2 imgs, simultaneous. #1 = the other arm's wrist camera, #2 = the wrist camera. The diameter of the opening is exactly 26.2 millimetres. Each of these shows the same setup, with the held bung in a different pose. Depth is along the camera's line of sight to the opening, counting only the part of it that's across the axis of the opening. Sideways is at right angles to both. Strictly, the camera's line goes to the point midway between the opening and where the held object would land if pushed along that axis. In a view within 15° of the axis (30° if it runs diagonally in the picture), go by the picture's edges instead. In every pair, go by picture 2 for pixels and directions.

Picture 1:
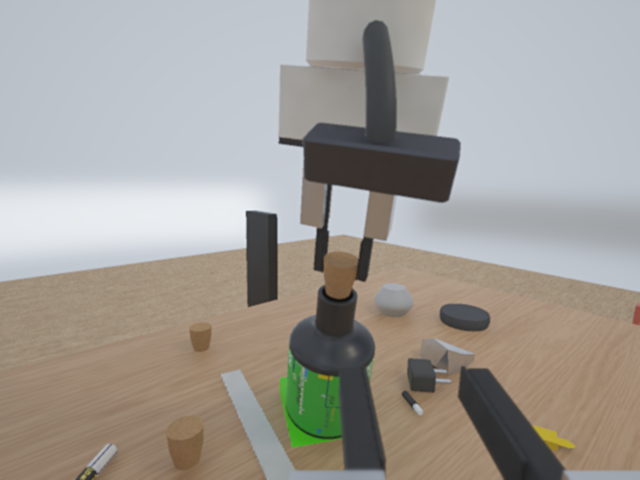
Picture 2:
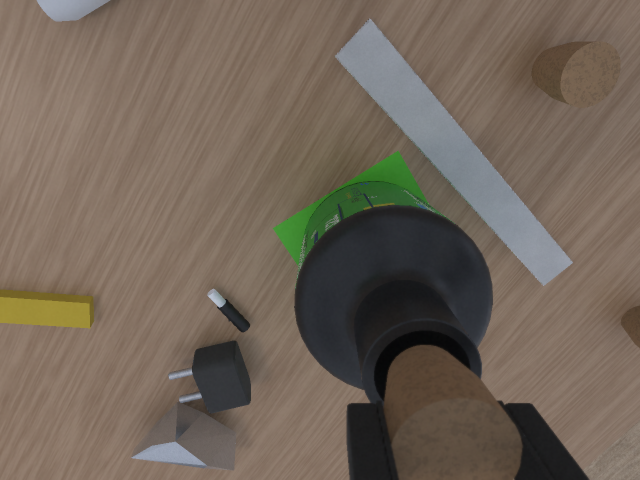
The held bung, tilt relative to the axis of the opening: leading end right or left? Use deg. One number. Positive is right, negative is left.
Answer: 0

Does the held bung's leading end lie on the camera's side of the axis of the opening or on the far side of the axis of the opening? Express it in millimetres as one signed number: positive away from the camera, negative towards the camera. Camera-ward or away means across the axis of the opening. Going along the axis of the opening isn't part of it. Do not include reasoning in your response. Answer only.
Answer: 0.0

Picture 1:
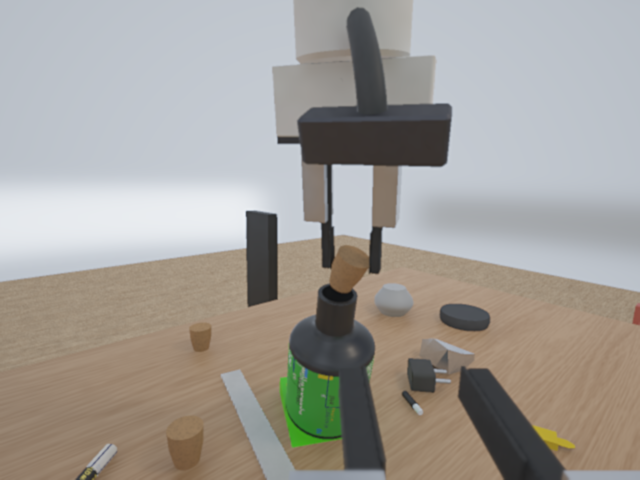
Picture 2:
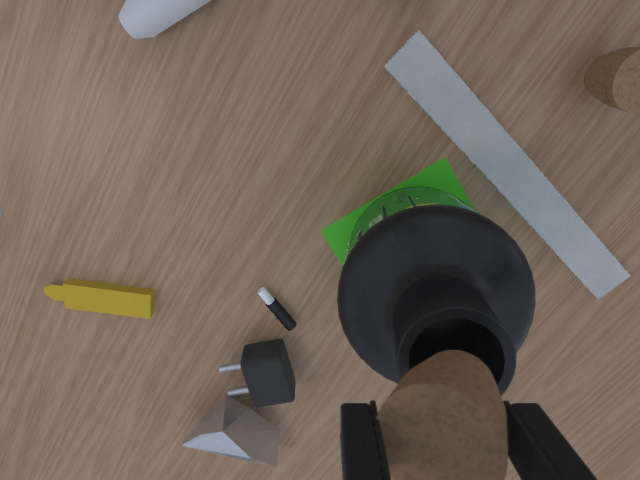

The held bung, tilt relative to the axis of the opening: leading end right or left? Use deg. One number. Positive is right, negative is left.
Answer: 15

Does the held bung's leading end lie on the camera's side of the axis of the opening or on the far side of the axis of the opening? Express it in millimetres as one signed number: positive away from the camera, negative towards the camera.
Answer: 2.4

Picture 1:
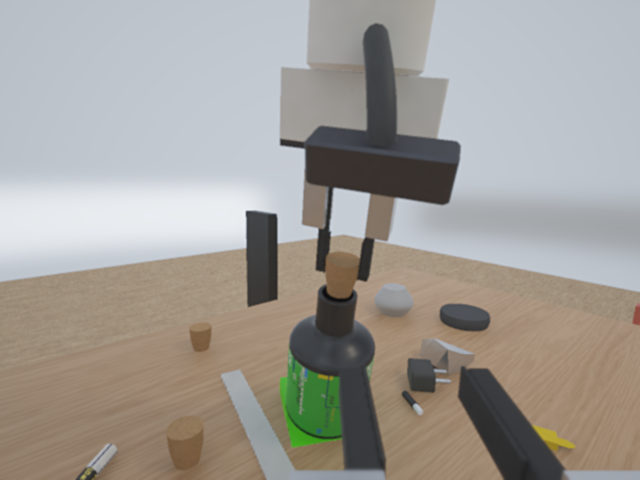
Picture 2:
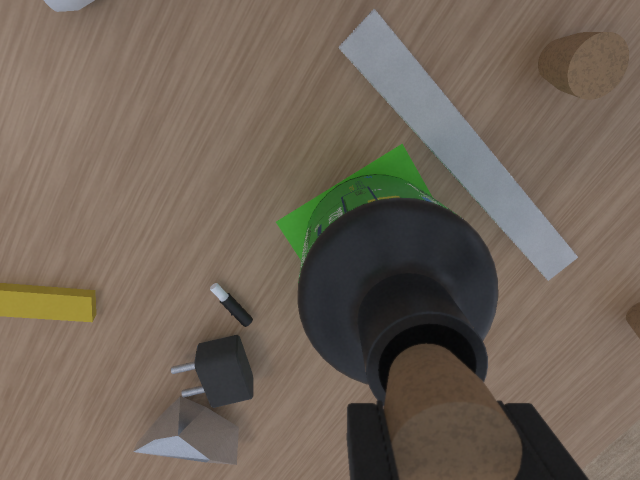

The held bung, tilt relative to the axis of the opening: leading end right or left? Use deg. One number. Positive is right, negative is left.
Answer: 1

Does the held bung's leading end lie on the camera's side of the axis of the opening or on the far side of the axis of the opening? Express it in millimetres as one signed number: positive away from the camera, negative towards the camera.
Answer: 1.5

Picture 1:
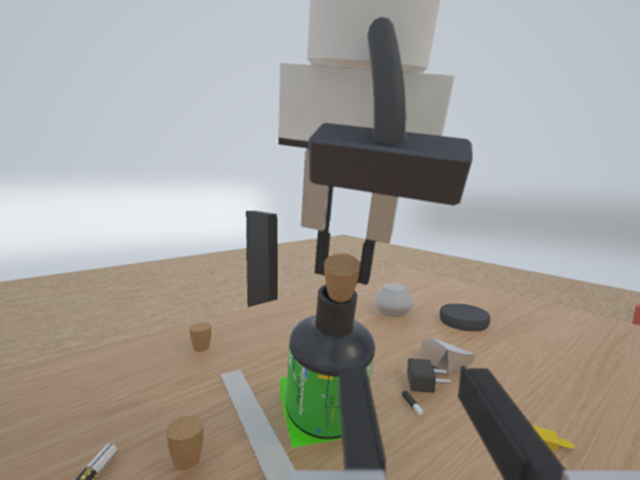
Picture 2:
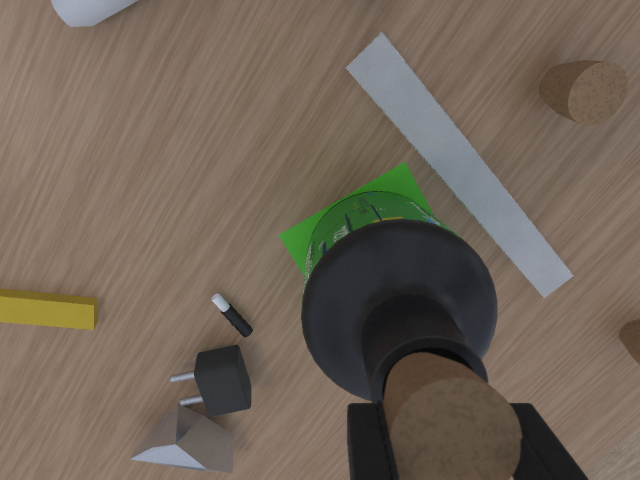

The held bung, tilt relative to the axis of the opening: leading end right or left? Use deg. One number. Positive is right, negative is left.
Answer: -5

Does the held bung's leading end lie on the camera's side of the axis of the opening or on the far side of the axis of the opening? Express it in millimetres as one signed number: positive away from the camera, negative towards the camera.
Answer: -3.1
